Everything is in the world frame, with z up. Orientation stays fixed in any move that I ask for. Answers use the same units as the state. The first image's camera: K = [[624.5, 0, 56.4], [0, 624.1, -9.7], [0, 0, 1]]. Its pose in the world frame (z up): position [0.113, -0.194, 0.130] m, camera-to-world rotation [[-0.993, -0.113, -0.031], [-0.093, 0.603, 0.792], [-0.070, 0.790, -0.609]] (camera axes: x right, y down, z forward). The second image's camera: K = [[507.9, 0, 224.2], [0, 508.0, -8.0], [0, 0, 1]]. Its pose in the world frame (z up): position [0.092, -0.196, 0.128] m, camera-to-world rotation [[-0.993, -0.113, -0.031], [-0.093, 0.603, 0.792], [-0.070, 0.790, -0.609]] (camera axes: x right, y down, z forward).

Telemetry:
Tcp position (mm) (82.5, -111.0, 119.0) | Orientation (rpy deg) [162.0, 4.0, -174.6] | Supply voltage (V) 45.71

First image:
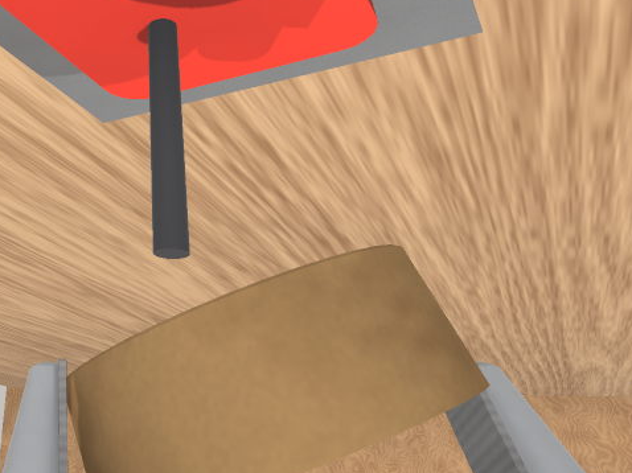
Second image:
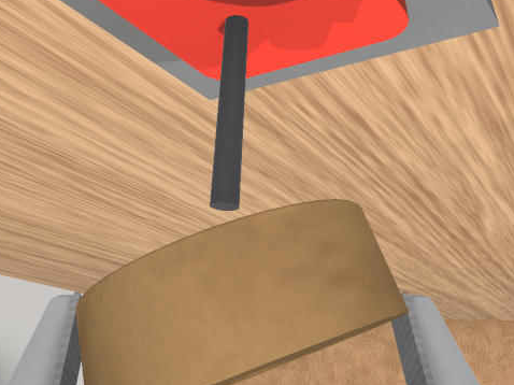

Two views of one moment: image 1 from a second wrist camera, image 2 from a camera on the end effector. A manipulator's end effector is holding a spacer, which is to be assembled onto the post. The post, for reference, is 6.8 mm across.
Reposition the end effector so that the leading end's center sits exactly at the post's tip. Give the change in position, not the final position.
(-1.9, 36.1, -17.3)

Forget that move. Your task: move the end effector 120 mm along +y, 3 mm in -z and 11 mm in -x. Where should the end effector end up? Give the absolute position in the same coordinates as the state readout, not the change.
(71.5, 9.0, 116.0)
